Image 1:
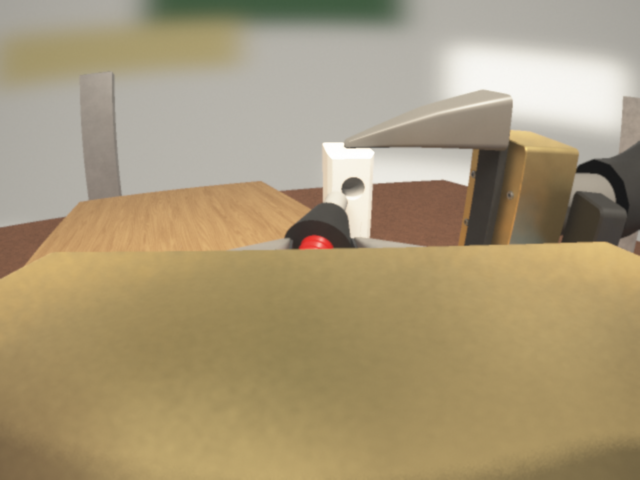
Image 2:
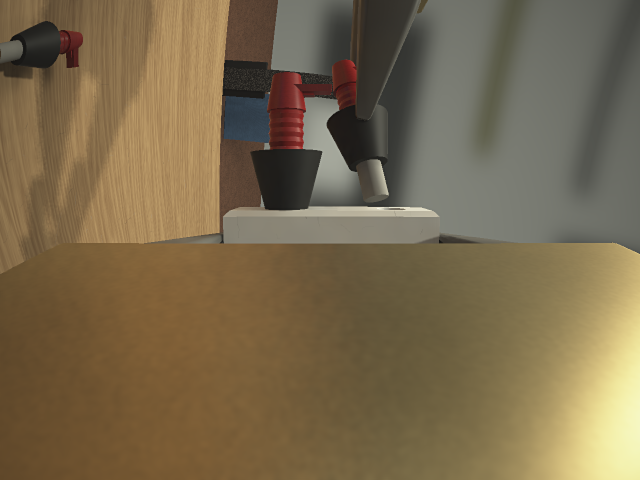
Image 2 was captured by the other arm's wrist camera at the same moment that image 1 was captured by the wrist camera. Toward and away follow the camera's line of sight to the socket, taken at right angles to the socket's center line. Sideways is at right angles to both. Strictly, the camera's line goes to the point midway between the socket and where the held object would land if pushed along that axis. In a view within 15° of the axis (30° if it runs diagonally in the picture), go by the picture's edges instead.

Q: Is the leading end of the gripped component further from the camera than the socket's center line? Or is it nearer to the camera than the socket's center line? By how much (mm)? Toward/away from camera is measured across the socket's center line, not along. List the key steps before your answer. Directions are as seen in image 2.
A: Image 2: leading end at (376, 198), socket at (391, 208)
Image 1: leading end at (337, 200), socket at (353, 188)
Let g be the gap along the axis, d the offset away from image 2's camera, and s the offset to the right in image 2
s ≈ -6.0 mm
In image 2 it looks 4.0 mm out along the axis: 1.0 g + 0.08 d = 4.0
In image 1 it looks -9.3 mm across the axis (right is positive): -0.78 d + 0.62 s = -9.3
Solving: g = 3.4 mm, d = 7.2 mm
=> 7.2 mm further

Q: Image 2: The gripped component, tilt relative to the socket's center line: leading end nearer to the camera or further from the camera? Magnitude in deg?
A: 18° nearer

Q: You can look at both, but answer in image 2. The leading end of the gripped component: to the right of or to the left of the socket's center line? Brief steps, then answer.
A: Leading end at (376, 198), socket at (391, 208)
Gap along the axis ≈ 3.5 mm
Pushed straight in, it lands at (376, 207)
Its miss has a component of 14.9 px to the left
Scale that way ≈ 2.49 px/mm
Offset = 14.9 / 2.49 = 6.0 mm
=> left
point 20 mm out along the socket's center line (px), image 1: (361, 203)
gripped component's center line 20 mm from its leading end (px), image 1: (327, 224)
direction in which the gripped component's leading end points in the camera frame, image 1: [0.24, -0.60, 0.76]
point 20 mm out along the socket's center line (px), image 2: (391, 157)
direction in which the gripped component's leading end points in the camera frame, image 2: [0.18, 0.97, -0.17]
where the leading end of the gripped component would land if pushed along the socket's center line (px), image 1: (336, 198)

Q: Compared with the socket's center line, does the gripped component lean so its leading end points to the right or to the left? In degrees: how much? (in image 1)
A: 22° right

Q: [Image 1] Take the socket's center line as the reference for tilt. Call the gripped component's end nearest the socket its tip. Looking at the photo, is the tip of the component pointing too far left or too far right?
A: It's pointing too far right.
